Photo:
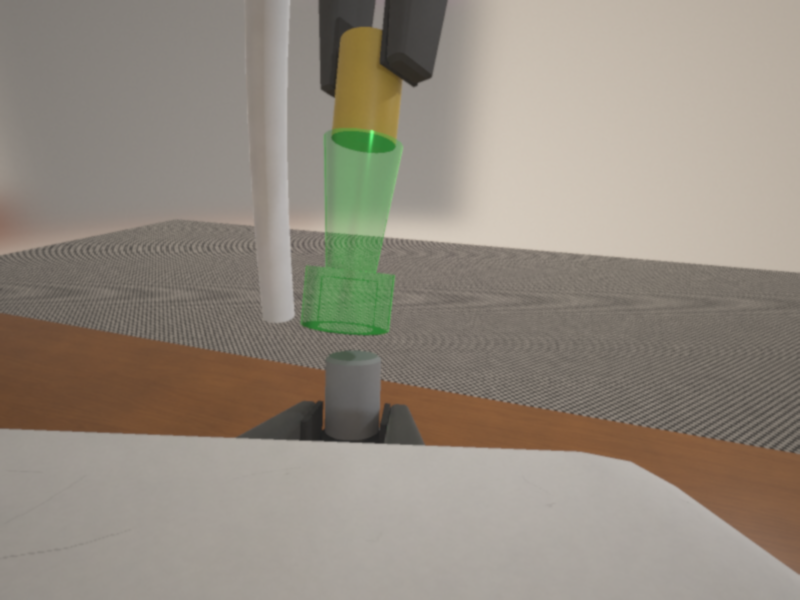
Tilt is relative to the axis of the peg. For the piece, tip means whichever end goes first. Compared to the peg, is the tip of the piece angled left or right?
Left.
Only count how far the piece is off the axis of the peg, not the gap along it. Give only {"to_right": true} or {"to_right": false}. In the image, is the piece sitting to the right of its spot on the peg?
{"to_right": false}
